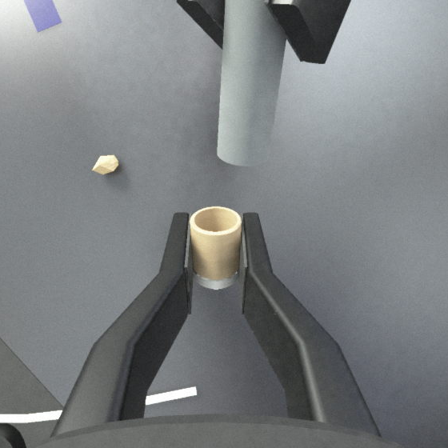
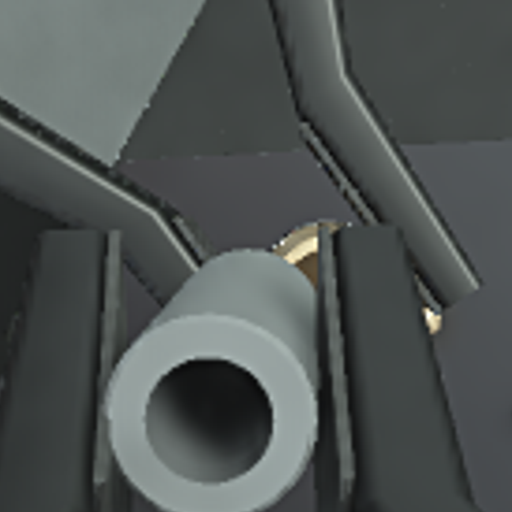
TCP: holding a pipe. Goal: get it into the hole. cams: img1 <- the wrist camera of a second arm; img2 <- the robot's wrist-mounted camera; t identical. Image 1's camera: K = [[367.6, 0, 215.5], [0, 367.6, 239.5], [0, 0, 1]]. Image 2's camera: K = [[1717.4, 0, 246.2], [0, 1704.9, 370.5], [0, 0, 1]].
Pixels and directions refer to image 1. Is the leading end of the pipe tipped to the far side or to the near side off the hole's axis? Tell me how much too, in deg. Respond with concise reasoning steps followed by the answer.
Leading end at (242,154)
30 mm back along its center line: (255,26)
If it were straight, that would be at (248,25)
The difference has a component of 0.6 px to the near side
At about 0.59 px/mm, that's 0.6 / 0.59 = 1.0 mm
Its tail end leans asin(1.0 / 30) = 2° that way, so its leading end points to the far side
Final answer: 2° to the far side
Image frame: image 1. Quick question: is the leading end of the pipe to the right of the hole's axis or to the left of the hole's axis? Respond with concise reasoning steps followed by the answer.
Leading end at (242,154), hole at (215,219)
Gap along the axis ≈ 25.6 mm
Pushed straight in, it lands at (239,232)
Its miss has a component of 24.3 px right
Scale that way ≈ 3.15 px/mm
Offset = 24.3 / 3.15 = 7.7 mm
Final answer: right
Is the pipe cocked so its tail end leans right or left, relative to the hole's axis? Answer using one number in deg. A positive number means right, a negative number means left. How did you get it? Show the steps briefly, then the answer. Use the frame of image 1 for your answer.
Leading end at (242,154)
30 mm back along its center line: (255,26)
If it were straight, that would be at (248,25)
The difference has a component of 7.7 px right
At about 4.58 px/mm, that's 7.7 / 4.58 = 1.7 mm
Its tail end leans asin(1.7 / 30) = 3° that way, so its leading end points left
Final answer: 3
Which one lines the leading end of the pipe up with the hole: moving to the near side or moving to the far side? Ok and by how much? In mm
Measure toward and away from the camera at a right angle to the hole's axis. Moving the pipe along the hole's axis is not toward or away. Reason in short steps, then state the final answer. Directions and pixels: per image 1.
Leading end at (242,154), hole at (215,219)
Gap along the axis ≈ 25.6 mm
Pushed straight in, it lands at (239,232)
Its miss has a component of 12.8 px to the near side
Scale that way ≈ 1.76 px/mm
Offset = 12.8 / 1.76 = 7.3 mm
Final answer: 7.3 mm to the far side
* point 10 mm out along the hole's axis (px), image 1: (215,192)
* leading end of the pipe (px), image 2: (248,322)
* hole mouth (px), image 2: (339,309)
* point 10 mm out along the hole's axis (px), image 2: (346,320)
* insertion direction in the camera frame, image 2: [-0.02, -0.15, 0.99]
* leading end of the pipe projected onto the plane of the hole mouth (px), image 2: (244,294)
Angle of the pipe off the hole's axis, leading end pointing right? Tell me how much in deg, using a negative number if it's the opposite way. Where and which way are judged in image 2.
4
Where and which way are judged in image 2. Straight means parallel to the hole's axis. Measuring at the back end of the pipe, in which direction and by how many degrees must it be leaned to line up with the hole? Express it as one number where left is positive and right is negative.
-4°
